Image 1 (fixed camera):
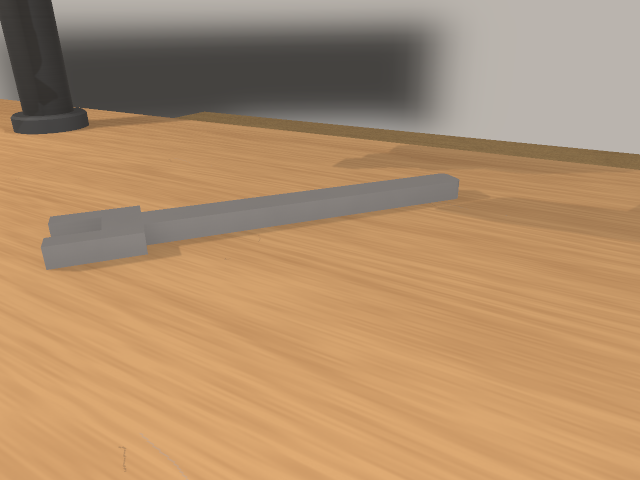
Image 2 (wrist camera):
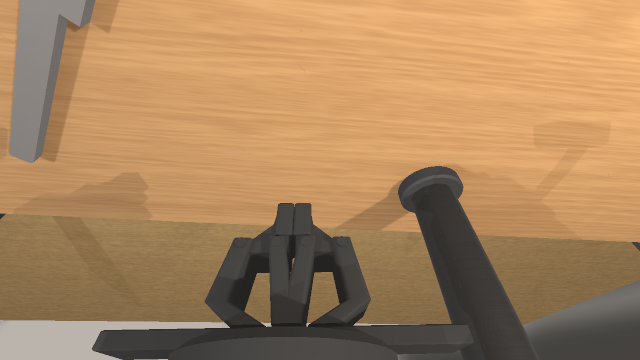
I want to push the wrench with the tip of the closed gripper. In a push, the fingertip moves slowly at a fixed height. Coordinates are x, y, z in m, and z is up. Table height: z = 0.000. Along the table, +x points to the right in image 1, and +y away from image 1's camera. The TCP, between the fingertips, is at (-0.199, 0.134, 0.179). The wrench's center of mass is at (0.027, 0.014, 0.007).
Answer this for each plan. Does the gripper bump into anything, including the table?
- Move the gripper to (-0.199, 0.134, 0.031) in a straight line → No.
